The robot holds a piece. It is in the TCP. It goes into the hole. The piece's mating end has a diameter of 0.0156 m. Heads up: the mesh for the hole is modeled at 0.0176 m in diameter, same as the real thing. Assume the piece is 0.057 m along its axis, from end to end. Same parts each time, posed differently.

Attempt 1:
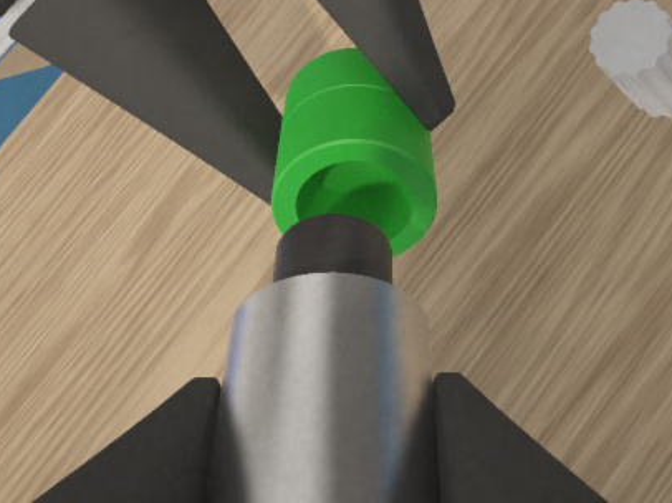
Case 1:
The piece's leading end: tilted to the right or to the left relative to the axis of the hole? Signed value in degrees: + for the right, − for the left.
0
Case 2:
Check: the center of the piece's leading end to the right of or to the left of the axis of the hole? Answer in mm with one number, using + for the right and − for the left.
-2.7
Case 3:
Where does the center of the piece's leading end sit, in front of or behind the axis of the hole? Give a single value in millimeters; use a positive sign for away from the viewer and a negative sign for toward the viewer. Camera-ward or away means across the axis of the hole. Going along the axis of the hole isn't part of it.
-3.7

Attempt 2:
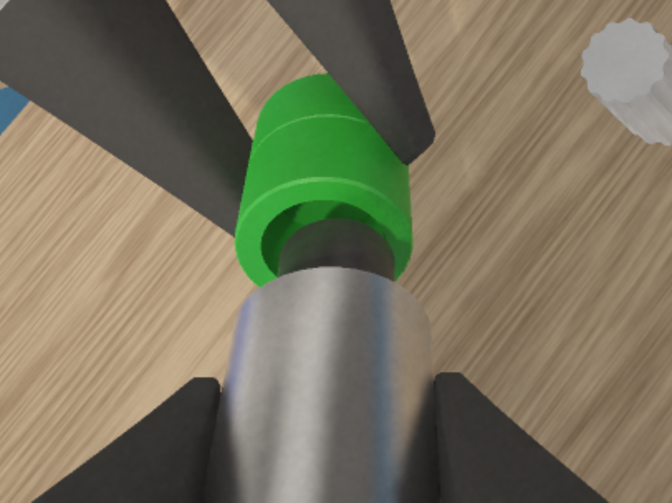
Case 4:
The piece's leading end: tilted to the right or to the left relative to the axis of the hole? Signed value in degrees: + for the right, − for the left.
+1
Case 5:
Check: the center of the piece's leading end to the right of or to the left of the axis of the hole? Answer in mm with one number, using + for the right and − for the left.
+1.9
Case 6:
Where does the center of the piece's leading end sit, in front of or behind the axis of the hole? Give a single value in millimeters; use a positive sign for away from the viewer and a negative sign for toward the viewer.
-1.1

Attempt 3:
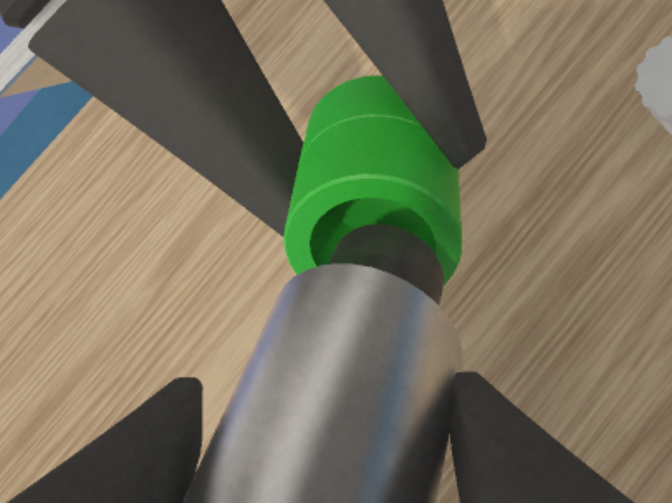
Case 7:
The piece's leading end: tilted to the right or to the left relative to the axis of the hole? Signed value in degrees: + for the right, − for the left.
+12
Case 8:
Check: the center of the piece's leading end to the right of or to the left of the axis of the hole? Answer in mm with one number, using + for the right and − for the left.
+2.5
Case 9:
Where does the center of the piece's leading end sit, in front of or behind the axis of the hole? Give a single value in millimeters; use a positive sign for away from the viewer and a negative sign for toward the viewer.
+0.7

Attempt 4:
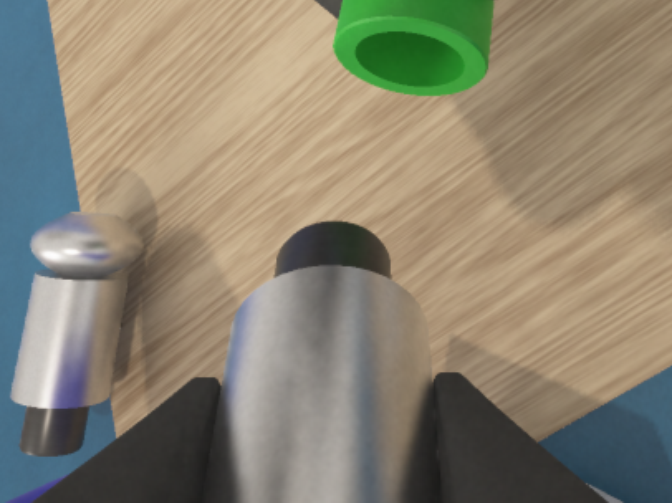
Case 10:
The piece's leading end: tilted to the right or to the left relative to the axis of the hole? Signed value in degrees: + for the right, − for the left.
-7
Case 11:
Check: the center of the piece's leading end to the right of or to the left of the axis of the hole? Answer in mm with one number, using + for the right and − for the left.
-5.9
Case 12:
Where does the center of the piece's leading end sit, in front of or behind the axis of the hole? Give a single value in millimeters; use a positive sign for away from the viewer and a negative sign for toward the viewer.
+1.5
